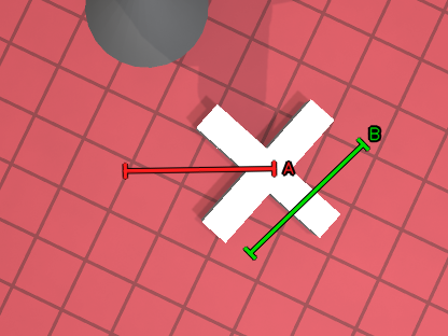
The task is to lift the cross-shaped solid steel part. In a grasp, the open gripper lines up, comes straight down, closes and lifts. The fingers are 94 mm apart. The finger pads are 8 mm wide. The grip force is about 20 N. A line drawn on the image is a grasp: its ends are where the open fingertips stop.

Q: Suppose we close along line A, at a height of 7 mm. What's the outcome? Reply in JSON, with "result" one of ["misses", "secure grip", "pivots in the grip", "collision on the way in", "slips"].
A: {"result": "collision on the way in"}
